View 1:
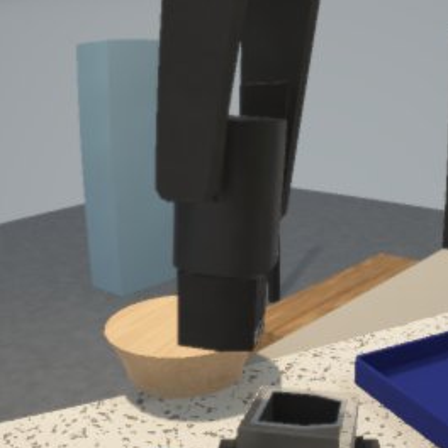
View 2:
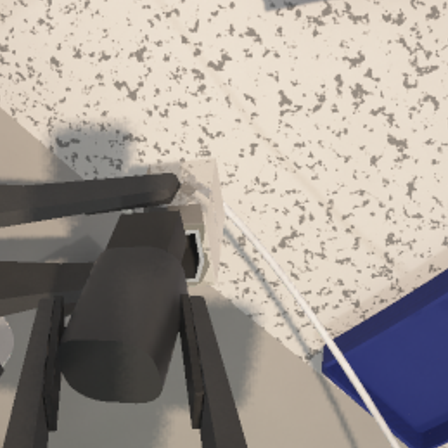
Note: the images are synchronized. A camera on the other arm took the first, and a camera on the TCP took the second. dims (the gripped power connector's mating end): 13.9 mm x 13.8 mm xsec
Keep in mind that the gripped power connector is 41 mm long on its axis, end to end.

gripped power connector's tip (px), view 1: (223, 337)
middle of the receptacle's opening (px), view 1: (302, 409)
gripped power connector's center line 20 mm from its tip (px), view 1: (227, 235)
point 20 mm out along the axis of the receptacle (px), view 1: (305, 309)
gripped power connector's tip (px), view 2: (156, 235)
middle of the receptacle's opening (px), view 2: (172, 258)
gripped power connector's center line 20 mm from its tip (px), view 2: (136, 295)
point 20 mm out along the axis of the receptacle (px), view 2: (160, 307)
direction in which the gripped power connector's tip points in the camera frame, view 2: [0.24, -0.49, 0.84]
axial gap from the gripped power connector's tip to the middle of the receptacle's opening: 13 mm
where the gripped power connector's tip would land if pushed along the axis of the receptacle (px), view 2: (164, 206)
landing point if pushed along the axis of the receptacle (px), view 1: (224, 399)
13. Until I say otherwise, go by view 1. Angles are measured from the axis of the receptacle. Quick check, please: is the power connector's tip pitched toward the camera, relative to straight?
No
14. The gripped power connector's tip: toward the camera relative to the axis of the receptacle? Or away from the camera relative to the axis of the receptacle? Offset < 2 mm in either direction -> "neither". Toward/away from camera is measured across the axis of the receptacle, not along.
away
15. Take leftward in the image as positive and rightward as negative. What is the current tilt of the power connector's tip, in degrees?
2.5°
